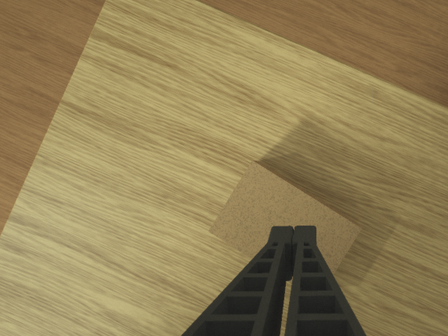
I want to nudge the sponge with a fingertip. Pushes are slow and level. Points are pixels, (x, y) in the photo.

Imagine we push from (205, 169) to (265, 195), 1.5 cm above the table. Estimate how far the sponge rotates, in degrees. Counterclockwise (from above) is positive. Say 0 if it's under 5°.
-8
